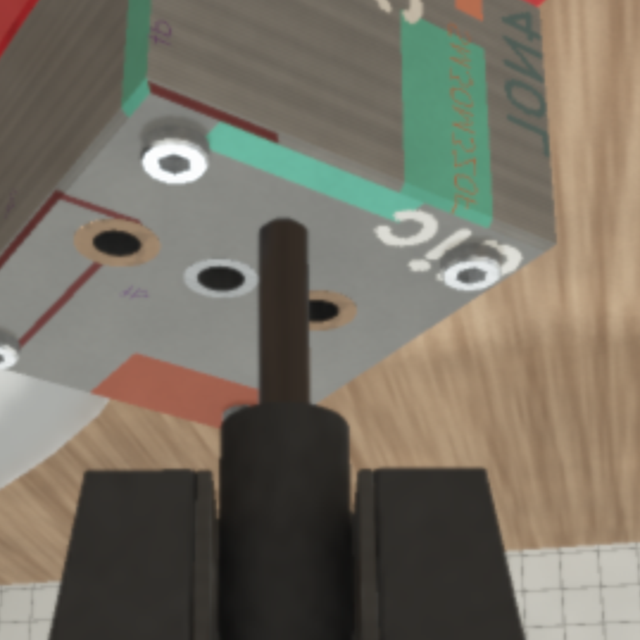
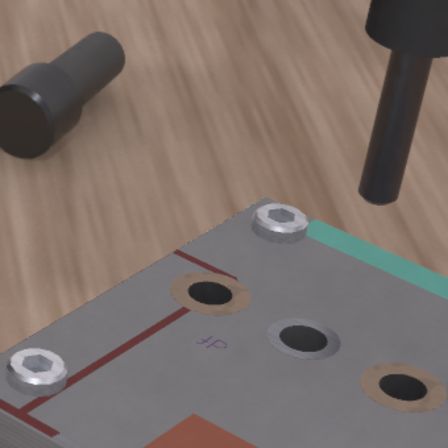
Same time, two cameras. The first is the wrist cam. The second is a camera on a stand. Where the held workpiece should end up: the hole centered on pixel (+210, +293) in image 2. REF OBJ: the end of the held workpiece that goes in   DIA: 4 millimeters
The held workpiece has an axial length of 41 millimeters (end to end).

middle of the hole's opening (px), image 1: [117, 243]
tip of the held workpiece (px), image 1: [283, 227]
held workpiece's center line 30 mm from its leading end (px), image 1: [285, 580]
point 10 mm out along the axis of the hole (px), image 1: [110, 340]
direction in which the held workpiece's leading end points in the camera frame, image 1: [0.00, -0.93, 0.38]
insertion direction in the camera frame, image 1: [0.02, -0.93, 0.38]
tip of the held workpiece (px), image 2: [376, 198]
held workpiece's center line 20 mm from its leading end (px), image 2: [421, 15]
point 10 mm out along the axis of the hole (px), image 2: [225, 205]
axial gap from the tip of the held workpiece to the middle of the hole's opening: 6.2 mm
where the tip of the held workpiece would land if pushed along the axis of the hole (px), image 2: [365, 251]
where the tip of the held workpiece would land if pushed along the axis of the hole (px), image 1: [284, 162]

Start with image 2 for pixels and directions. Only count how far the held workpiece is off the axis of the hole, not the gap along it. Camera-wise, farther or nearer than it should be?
Farther

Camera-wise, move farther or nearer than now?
Nearer

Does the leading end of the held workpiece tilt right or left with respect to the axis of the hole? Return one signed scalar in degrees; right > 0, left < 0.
-1
